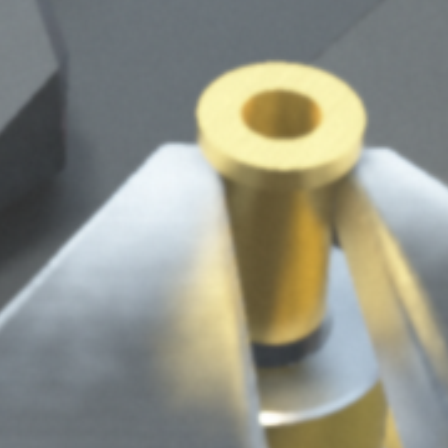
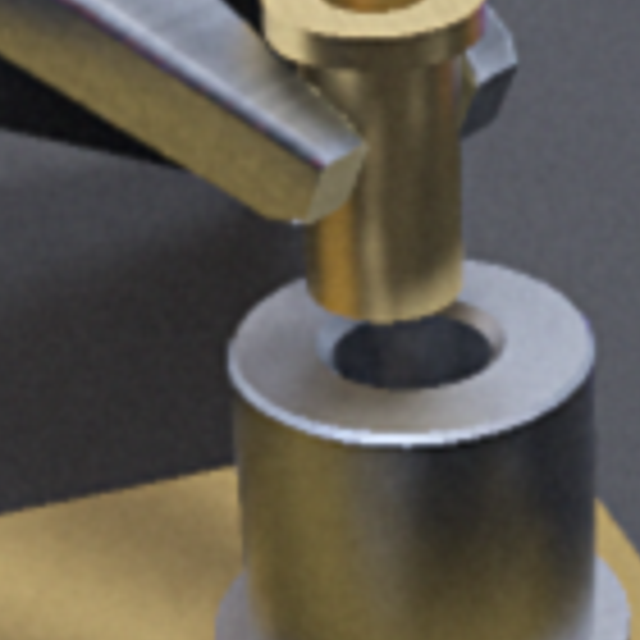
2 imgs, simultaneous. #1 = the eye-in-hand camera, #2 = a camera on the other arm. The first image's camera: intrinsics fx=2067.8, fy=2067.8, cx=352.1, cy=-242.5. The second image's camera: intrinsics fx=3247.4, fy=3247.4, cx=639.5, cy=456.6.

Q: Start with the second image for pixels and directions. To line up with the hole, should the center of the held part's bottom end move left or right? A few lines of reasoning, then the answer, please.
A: Tip at (385, 283), hole at (411, 341)
Gap along the axis ≈ 3.3 mm
Pushed straight in, it lands at (387, 333)
Its miss has a component of 23.4 px left
Scale that way ≈ 17.6 px/mm
Offset = 23.4 / 17.6 = 1.3 mm
Final answer: Right

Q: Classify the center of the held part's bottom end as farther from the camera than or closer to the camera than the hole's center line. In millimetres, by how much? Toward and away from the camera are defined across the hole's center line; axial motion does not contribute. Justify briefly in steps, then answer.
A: The second image: tip at (385, 283), hole at (411, 341)
The first image: tip at (269, 300), hole at (264, 317)
Let g be the gap along the axis, d the offset away from the second image's camera, and s the offset to the right in the second image
s ≈ -1.3 mm
In the second image it looks 3.4 mm out along the axis: 0.87 g + 0.5 d = 3.4
In the first image it looks 1.2 mm out along the axis: 0.73 g - 0.52 d + 0.46 s = 1.2
Solving: g = 3.3 mm, d = 1.1 mm
Final answer: Farther, 1.1 mm

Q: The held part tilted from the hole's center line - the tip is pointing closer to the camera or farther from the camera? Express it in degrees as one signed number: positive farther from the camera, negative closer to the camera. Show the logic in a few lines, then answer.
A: If it were straight, the held part would be seen about 61° from end-on
It's seen about 61° from end-on
Its top leans 61 - 61 = 0°
Final answer: 0
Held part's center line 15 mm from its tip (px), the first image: (279, 145)
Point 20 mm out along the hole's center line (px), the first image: (280, 111)
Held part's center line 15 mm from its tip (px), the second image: (376, 39)
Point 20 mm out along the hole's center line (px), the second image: (398, 18)
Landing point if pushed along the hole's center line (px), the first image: (266, 332)
